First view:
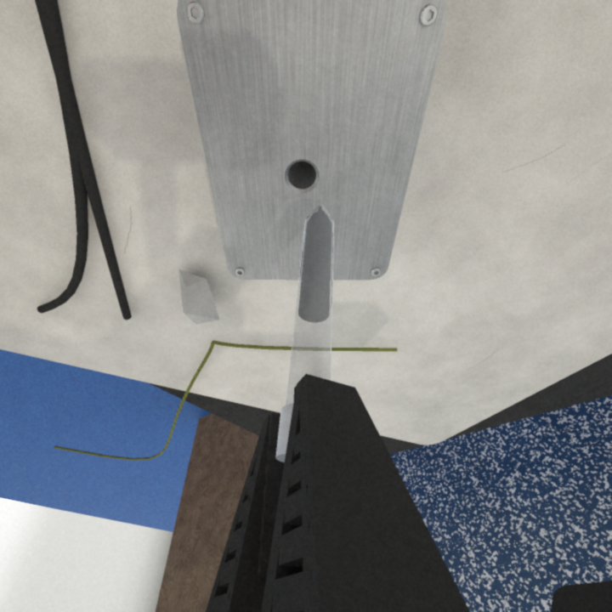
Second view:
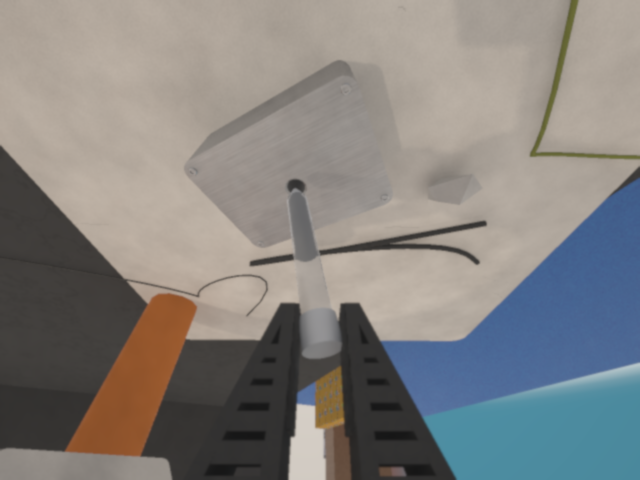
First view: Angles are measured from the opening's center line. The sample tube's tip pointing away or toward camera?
toward
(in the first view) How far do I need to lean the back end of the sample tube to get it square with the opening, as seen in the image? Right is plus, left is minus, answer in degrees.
5°
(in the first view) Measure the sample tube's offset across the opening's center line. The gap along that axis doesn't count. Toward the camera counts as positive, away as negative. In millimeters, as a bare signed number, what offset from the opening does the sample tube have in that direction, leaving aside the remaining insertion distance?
-4.8
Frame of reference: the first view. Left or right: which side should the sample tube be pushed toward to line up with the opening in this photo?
left
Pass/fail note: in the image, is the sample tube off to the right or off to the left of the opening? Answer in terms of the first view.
Off to the right
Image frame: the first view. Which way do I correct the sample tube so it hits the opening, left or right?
left
